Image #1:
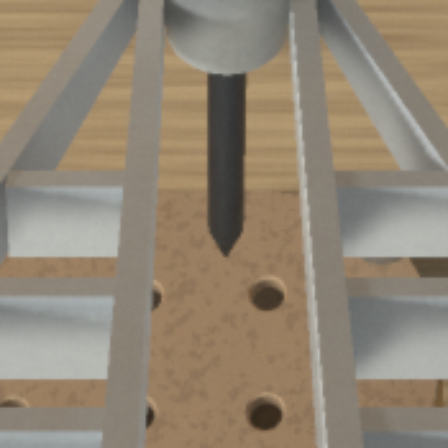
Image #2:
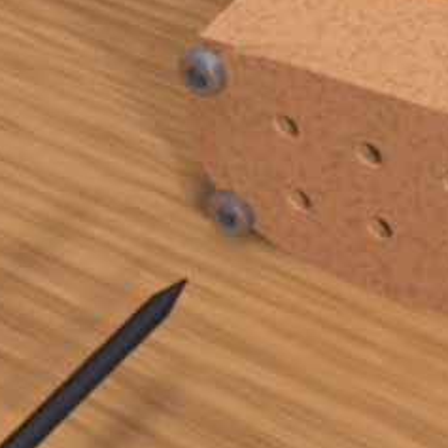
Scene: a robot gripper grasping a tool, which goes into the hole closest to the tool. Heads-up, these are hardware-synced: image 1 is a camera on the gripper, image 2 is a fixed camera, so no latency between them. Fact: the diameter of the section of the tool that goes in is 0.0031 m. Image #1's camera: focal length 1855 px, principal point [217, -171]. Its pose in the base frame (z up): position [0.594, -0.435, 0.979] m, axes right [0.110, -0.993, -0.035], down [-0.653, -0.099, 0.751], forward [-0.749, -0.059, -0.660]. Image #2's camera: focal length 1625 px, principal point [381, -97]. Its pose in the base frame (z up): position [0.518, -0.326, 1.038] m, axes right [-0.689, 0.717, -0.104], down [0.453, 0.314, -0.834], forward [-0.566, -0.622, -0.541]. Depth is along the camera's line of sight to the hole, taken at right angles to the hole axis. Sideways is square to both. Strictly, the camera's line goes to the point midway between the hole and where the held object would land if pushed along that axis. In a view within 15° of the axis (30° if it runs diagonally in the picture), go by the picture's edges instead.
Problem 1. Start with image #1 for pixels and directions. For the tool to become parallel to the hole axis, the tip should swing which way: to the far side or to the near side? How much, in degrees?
1.4° to the far side
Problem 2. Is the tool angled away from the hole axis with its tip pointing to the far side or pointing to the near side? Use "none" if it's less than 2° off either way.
none
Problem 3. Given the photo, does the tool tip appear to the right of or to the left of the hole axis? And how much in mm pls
1 mm left
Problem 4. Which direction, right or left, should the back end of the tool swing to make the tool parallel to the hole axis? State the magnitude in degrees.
6.5° left
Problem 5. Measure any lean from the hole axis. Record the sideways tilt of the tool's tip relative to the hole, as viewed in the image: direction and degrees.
Left, 6.5°
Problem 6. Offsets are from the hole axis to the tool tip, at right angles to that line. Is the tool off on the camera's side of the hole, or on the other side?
the other side
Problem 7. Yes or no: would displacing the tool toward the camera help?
Yes
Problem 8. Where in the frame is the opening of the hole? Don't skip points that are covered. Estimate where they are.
[265, 411]
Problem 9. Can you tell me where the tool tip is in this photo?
[225, 254]
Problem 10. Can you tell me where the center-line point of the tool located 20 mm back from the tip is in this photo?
[226, 125]
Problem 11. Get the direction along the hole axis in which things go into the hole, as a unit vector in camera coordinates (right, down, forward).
[0.11, 0.66, 0.74]
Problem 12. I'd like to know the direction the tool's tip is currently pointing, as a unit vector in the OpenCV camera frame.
[0.00, 0.70, 0.72]
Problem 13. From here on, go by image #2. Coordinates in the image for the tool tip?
[186, 279]
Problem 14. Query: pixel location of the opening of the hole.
[285, 126]
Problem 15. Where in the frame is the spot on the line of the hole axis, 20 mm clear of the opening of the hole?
[192, 227]
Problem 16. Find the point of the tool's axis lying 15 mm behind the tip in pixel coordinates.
[97, 367]
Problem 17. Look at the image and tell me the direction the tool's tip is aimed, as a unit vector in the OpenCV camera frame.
[0.60, -0.52, 0.61]
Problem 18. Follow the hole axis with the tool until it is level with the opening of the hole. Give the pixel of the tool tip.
[299, 153]
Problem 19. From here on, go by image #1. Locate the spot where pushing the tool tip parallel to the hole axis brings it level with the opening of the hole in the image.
[251, 374]
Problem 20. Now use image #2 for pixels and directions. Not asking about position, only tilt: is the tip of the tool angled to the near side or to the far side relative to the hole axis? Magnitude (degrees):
5.9° to the near side
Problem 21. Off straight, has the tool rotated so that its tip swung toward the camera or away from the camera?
Toward the camera
